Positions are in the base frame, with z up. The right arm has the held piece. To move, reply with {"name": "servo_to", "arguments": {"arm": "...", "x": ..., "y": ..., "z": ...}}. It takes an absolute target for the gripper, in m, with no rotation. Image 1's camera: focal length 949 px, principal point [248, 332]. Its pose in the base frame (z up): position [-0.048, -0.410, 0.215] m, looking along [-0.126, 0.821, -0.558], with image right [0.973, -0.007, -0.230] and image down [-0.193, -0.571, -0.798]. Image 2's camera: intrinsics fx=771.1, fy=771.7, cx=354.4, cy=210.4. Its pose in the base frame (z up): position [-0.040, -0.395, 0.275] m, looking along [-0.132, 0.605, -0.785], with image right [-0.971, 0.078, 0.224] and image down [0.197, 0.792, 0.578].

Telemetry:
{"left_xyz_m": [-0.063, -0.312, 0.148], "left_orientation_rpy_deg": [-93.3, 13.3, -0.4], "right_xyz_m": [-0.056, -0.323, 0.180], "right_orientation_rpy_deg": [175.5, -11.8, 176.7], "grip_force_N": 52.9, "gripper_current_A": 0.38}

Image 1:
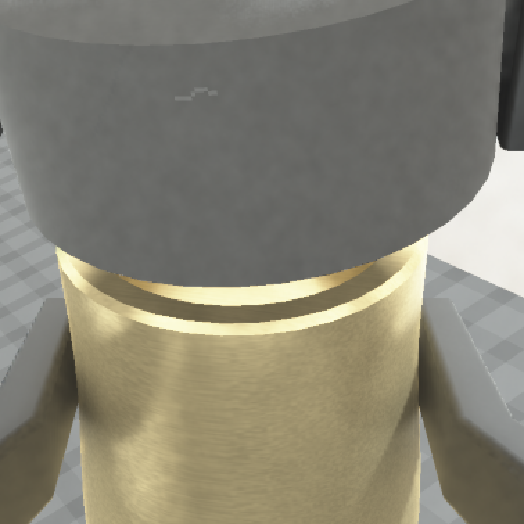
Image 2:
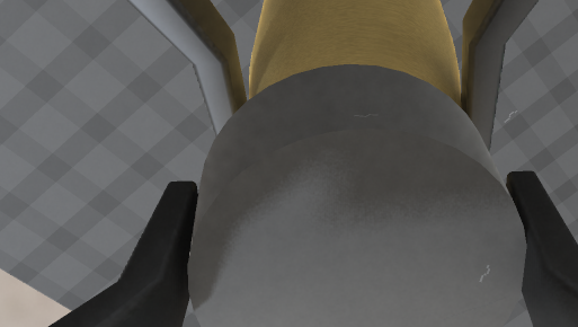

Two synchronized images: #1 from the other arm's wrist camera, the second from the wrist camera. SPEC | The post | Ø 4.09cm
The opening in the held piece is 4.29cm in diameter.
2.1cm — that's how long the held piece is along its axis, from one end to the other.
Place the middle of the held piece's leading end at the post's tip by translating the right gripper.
{"name": "servo_to", "arguments": {"arm": "right", "x": -0.060, "y": -0.319, "z": 0.171}}
